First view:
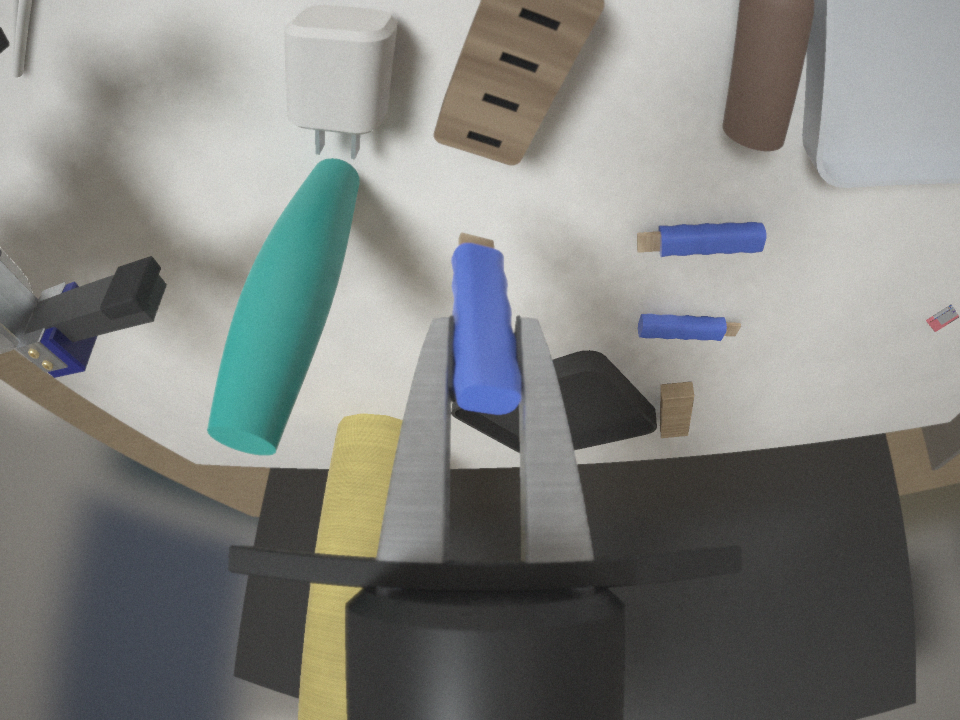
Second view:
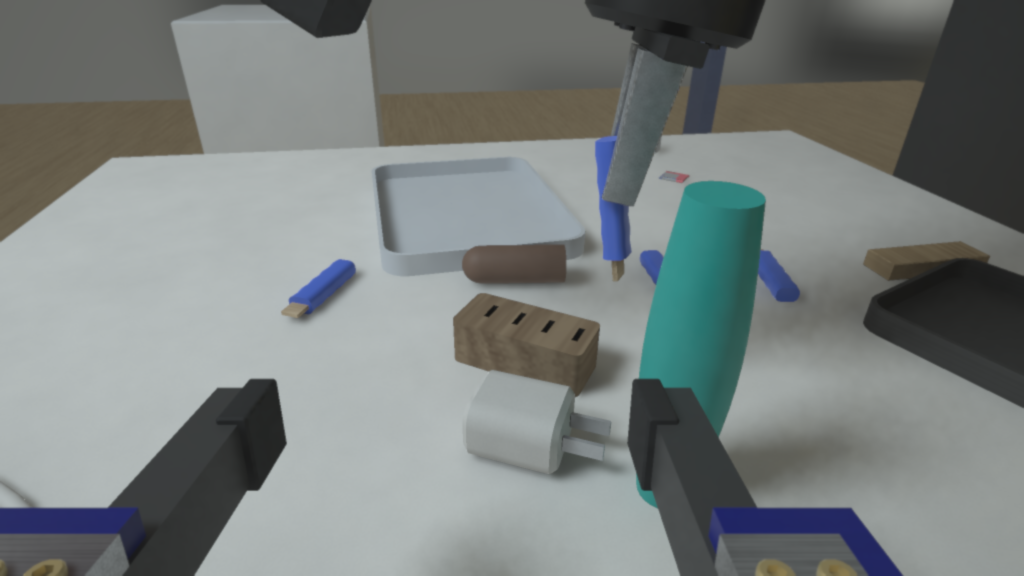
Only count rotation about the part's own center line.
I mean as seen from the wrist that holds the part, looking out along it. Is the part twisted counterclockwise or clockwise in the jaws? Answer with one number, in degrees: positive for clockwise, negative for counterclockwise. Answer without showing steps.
20
